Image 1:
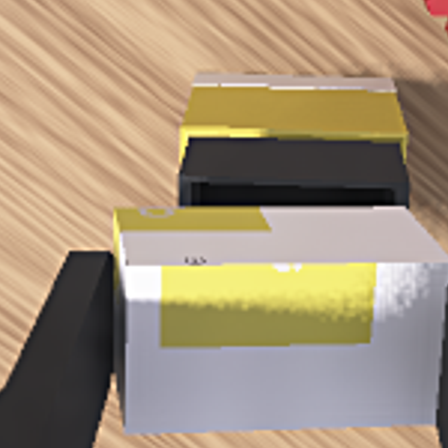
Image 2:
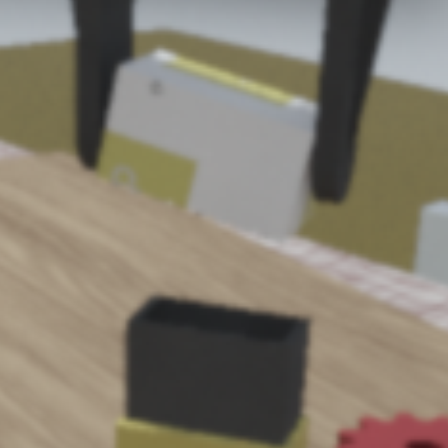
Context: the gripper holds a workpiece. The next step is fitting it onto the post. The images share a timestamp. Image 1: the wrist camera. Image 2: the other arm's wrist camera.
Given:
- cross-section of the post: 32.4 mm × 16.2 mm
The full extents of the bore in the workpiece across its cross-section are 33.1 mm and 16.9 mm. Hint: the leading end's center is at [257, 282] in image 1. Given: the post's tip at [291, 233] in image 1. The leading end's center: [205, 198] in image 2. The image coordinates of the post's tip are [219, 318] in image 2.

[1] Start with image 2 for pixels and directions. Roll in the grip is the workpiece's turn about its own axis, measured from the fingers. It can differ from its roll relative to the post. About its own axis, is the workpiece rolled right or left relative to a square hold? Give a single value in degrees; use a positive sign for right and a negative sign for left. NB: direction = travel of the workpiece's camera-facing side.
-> -1
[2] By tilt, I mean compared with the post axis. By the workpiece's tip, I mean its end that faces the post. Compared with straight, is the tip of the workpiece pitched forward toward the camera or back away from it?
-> The tip is pitched back away from the camera.
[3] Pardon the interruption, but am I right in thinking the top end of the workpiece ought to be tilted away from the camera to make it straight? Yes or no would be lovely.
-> Yes
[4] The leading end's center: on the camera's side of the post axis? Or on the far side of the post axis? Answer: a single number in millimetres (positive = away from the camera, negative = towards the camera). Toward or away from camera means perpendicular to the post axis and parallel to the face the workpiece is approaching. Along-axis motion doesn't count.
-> 2
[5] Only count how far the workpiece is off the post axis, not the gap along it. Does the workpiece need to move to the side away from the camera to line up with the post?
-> No
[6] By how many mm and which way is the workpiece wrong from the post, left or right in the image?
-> 4 mm left
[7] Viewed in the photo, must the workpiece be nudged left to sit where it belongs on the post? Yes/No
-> No
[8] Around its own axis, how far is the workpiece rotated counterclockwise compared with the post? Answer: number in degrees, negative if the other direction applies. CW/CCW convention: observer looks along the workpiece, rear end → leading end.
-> -1
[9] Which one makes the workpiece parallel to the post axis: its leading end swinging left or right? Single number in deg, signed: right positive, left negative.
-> 11
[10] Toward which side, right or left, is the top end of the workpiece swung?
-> right
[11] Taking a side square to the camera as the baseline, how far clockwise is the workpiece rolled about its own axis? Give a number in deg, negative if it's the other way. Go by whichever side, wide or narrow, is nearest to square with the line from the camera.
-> 14
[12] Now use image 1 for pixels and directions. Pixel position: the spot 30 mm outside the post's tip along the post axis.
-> [291, 317]
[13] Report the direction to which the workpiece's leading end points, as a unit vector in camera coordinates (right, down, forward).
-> [-0.16, -0.35, 0.92]
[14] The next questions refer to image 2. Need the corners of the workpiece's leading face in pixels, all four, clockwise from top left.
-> [95, 178], [135, 156], [310, 218], [282, 245]
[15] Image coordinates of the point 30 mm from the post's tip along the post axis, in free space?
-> [228, 163]
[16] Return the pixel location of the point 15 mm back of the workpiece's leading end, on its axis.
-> [225, 120]
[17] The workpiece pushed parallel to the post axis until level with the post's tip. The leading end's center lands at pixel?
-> [200, 313]
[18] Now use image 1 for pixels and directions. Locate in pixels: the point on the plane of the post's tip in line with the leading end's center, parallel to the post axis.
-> [261, 223]
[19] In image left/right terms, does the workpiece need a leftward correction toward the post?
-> No
